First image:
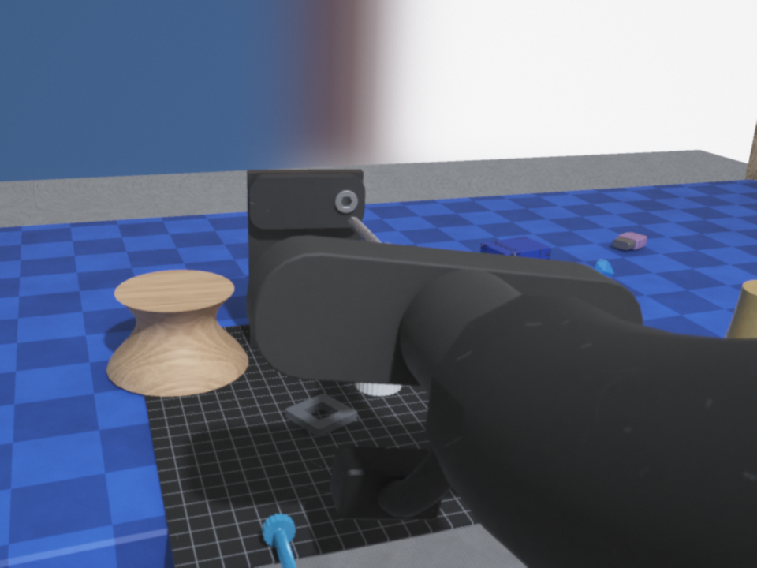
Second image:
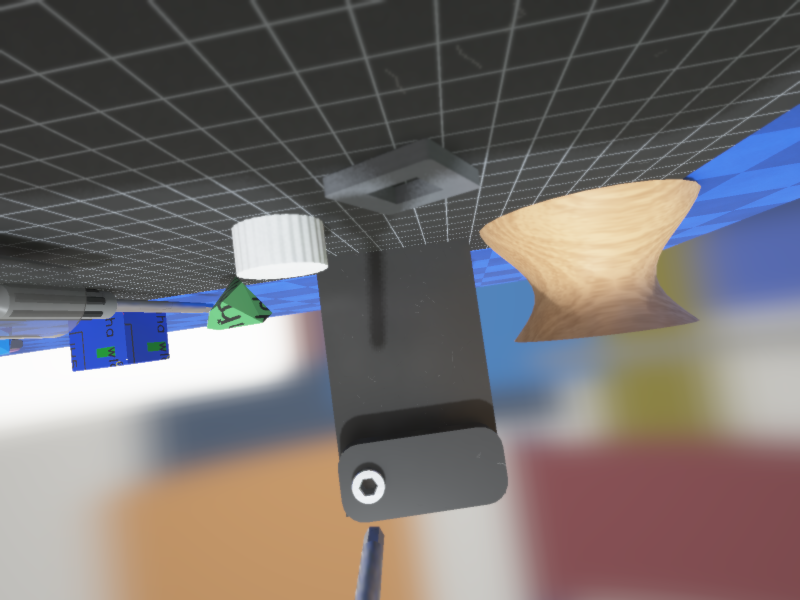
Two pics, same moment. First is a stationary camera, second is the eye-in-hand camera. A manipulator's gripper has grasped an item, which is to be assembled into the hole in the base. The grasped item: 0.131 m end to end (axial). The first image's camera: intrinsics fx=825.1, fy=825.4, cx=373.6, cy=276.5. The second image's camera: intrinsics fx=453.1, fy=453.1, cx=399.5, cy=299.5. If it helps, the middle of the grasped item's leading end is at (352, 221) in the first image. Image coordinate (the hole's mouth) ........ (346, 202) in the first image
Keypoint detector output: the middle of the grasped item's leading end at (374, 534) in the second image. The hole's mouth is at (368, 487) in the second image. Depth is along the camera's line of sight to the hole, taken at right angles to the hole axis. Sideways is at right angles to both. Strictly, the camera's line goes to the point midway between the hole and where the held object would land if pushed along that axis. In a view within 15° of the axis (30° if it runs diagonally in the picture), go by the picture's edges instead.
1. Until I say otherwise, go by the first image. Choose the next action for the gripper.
Tilt the item's back end 4° to the left and 3° further from the camera, pivoting on its tip. Turn it 8° anticlockwise, as seen from its back end. Move the item 3 mm to the right and 3 mm further from the camera. Then slide it straight in.
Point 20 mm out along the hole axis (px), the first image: (351, 210)
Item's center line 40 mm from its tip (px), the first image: (368, 237)
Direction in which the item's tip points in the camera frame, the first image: [-0.23, -0.28, 0.93]
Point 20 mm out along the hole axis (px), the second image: (366, 504)
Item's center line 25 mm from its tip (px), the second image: (369, 581)
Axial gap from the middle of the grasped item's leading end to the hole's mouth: 46 mm
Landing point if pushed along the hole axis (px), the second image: (378, 487)
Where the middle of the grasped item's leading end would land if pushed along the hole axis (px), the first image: (340, 200)
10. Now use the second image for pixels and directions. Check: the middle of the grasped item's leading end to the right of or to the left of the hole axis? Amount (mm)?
Right, 4 mm
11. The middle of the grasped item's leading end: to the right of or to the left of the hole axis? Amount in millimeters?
Right, 4 mm
